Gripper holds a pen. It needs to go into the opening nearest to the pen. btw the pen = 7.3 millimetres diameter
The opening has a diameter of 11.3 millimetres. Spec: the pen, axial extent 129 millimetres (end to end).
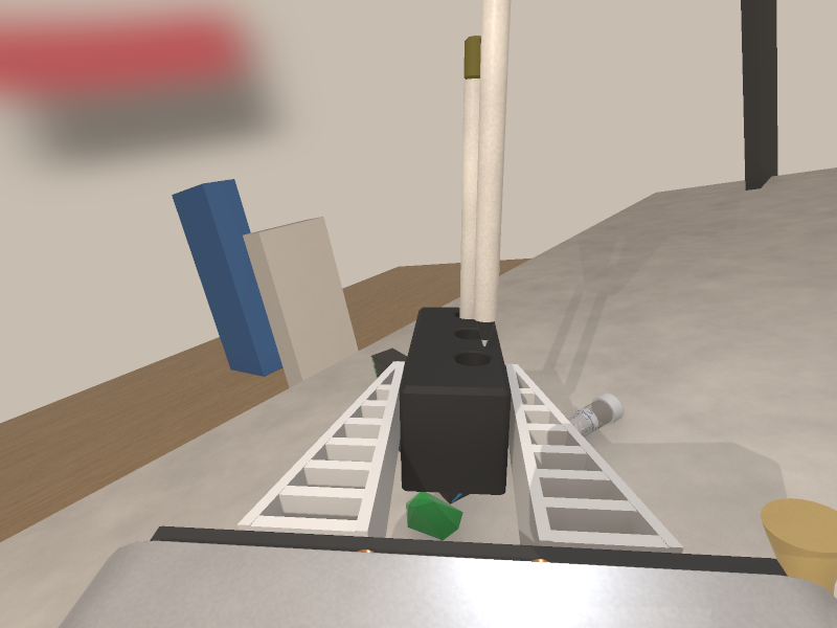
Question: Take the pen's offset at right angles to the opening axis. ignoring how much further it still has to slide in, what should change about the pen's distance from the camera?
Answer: make it closer
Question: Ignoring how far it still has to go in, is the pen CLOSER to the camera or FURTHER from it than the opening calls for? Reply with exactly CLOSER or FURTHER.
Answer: FURTHER
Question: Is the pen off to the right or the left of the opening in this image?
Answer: The right
